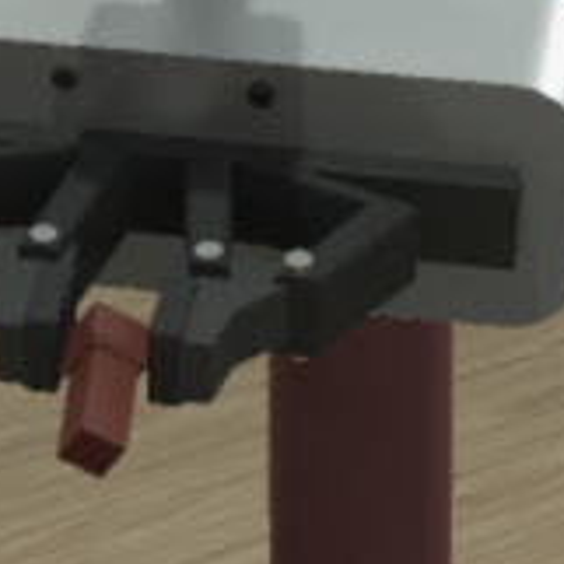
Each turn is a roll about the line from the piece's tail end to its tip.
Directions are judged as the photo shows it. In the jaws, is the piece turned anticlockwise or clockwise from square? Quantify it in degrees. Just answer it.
32° clockwise
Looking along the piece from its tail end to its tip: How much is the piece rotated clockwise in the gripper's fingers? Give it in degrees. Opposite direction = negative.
-32
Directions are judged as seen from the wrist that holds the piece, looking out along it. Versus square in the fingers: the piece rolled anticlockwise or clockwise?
Anticlockwise
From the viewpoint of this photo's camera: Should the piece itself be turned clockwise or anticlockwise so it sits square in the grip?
Anticlockwise
